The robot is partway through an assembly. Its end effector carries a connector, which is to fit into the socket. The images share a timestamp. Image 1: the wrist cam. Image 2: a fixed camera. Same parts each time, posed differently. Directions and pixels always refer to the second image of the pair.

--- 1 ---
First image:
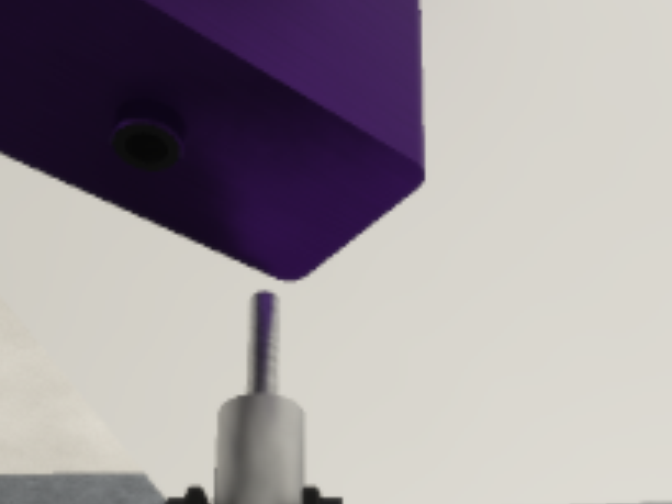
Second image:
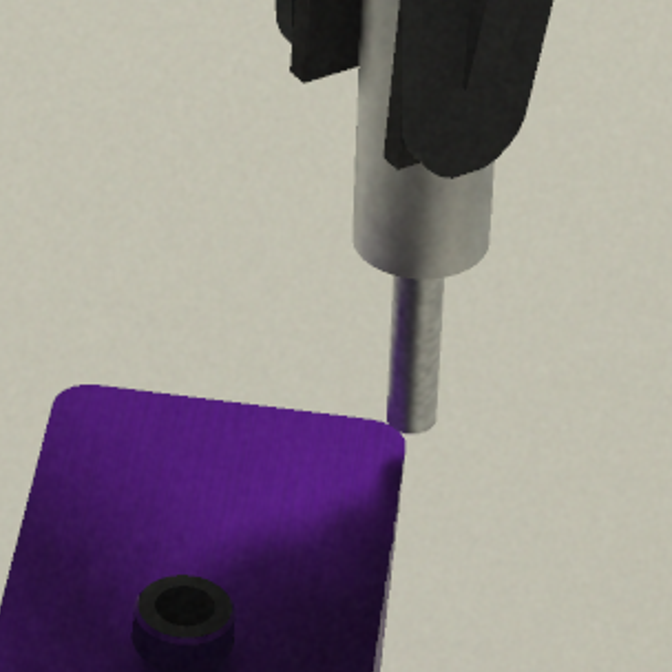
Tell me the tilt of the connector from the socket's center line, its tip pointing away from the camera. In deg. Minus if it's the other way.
-1
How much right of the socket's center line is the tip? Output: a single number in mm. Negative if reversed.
16
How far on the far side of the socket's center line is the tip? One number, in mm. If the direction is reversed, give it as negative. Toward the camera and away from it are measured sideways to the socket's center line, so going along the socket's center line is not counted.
24
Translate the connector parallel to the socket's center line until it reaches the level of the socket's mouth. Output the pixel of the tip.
(410,426)

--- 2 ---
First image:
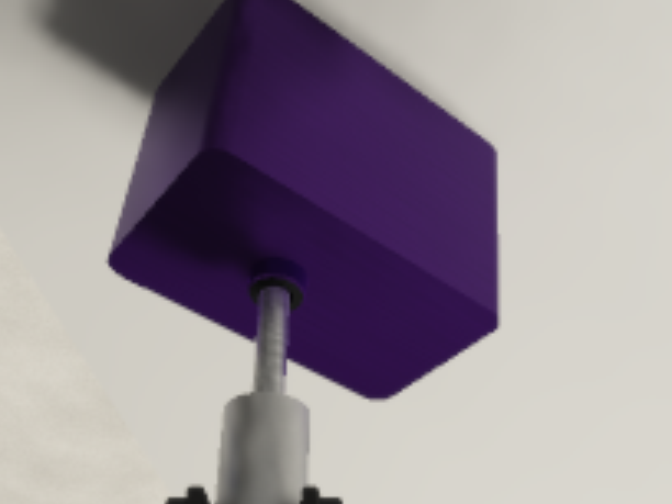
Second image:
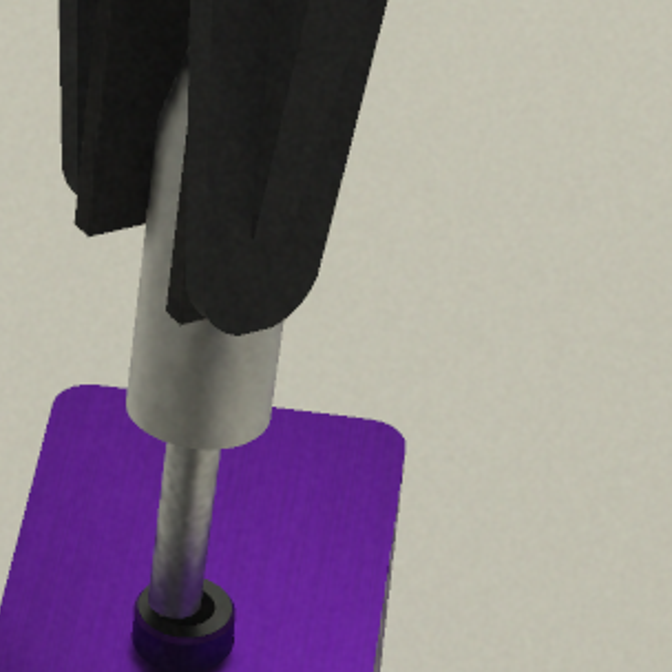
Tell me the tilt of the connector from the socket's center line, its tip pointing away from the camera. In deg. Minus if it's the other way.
-6
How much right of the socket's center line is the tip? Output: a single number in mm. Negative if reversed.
-1
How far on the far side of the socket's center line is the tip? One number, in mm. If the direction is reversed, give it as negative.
-1
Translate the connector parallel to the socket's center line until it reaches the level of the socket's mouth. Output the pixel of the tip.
(173,611)

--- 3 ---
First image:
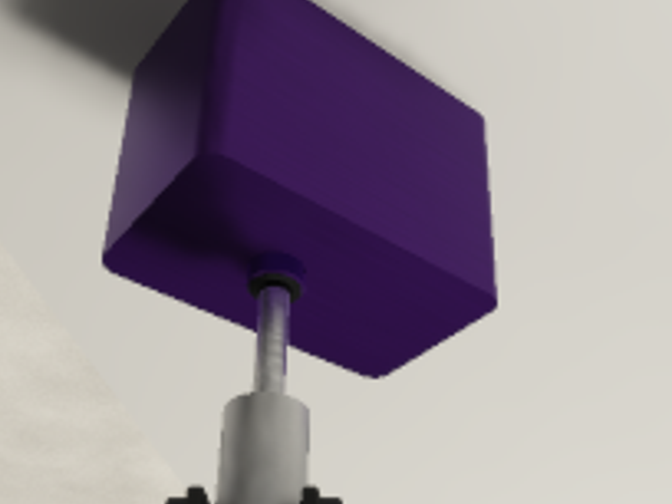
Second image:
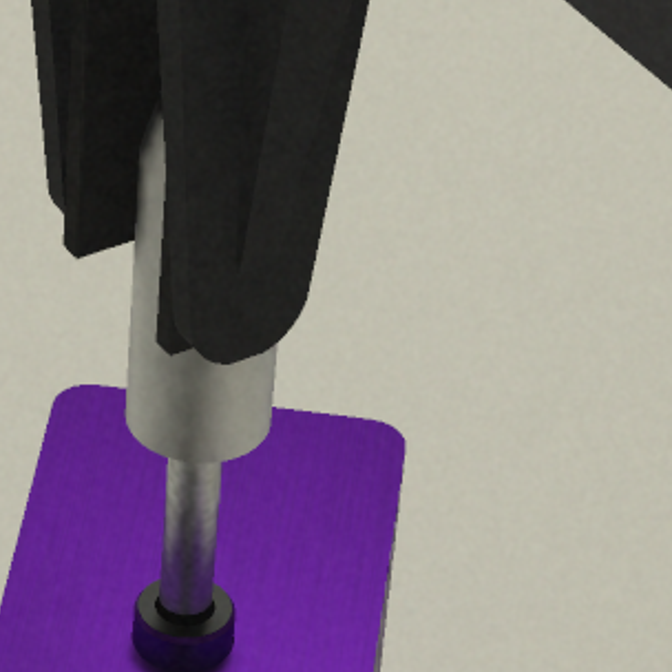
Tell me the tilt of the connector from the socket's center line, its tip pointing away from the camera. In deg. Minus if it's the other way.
0
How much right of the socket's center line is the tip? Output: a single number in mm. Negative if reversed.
0
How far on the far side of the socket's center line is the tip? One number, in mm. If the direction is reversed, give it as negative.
0
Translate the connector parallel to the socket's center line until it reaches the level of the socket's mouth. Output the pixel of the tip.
(185,606)

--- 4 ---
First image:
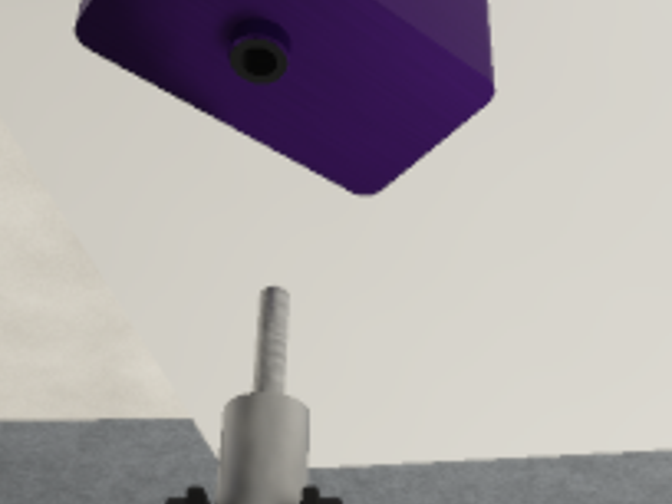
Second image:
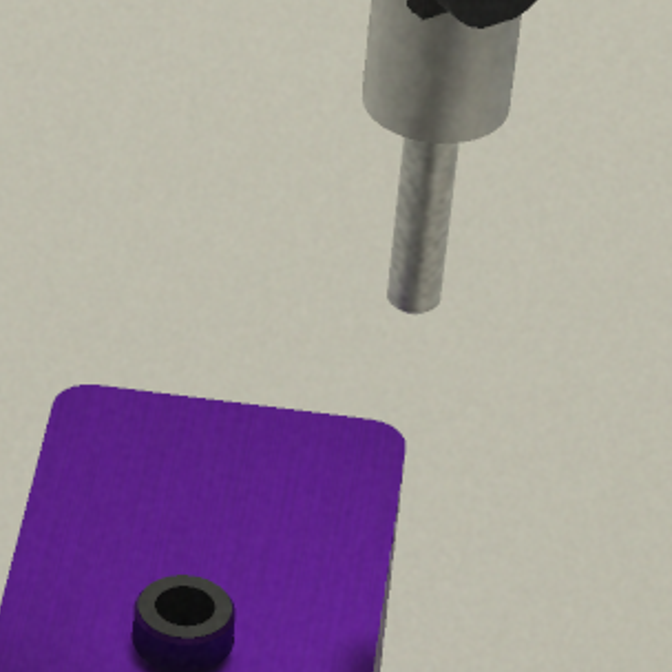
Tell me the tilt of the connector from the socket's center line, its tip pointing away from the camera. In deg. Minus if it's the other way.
0
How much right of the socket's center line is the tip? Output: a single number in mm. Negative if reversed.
15
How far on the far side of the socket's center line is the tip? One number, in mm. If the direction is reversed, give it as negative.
12
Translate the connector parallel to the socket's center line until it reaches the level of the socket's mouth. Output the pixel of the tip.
(388,517)

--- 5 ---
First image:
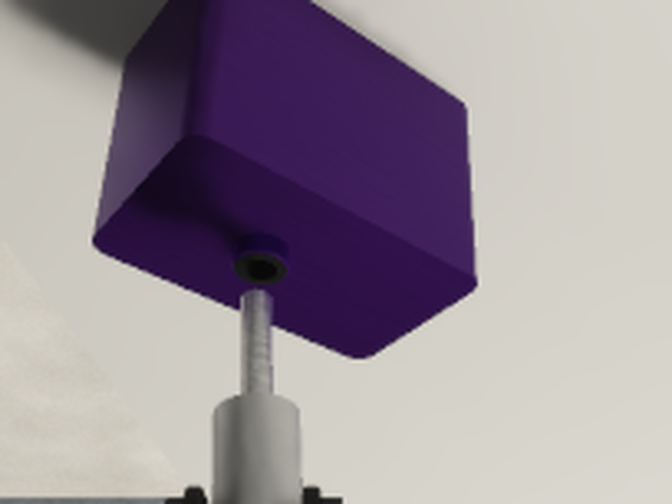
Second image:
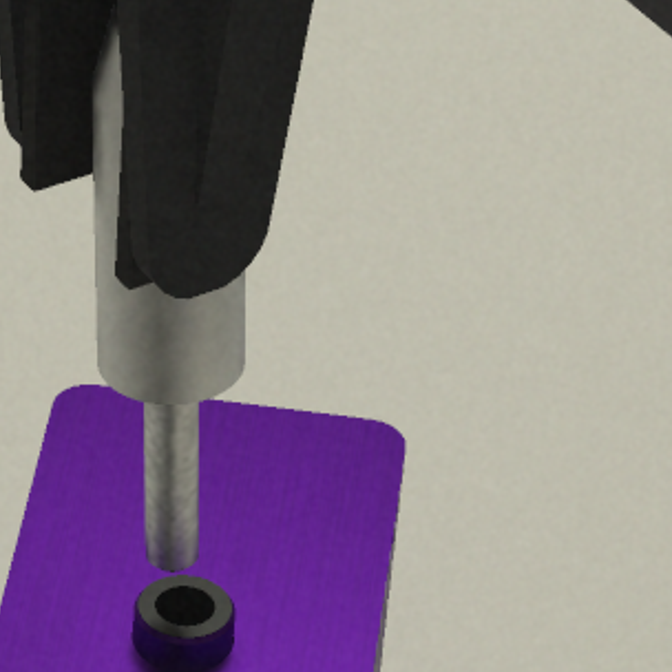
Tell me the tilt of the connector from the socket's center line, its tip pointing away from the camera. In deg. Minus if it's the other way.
-3
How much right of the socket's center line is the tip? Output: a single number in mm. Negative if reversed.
-1
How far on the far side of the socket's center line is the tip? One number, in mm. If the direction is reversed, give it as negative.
-1
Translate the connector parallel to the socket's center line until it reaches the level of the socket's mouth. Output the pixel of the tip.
(169,613)
